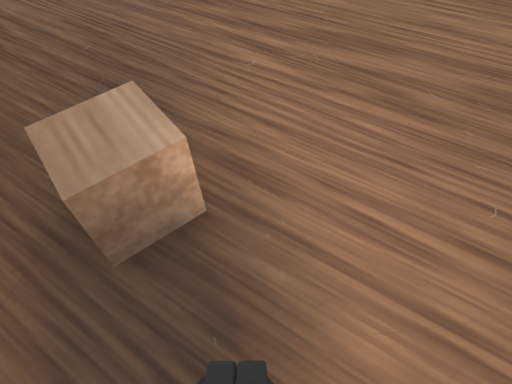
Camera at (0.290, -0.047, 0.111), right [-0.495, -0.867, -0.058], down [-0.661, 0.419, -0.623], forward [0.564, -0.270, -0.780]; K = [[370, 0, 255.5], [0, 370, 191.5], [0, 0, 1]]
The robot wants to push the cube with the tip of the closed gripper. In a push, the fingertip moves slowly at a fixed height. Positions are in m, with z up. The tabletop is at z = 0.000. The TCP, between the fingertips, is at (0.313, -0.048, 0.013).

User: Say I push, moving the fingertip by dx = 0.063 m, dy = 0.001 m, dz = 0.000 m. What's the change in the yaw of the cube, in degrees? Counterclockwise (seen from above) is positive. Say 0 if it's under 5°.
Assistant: 0

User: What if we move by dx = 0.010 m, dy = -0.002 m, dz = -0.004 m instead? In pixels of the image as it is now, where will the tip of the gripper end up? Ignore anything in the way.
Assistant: (228, 345)
